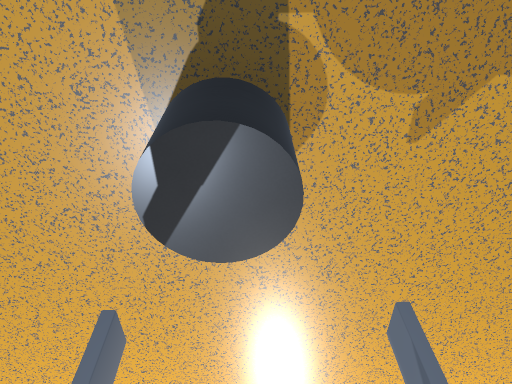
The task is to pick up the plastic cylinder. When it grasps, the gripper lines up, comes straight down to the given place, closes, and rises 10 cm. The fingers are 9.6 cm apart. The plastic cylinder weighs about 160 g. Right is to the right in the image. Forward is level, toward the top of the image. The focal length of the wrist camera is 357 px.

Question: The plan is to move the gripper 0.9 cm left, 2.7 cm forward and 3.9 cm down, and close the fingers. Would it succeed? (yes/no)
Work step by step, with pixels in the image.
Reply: Open fingertips: [115, 202] and [350, 195]
Their height above the table: 4.7 cm
Way in: clear.
The fingers overlap it by 0.6 cm from their tips.
Width at the pads: 6.6 cm
Once gripped, the pads press on it head-on.
Weight: about 160 g
Center of mass: [222, 168], 0.3 cm horizontally from the middle of where it's gripped
The pads can hold that.
Answer: yes

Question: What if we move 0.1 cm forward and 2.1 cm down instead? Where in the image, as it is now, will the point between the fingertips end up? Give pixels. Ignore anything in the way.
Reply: [255, 277]

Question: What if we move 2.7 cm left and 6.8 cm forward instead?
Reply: [150, 151]
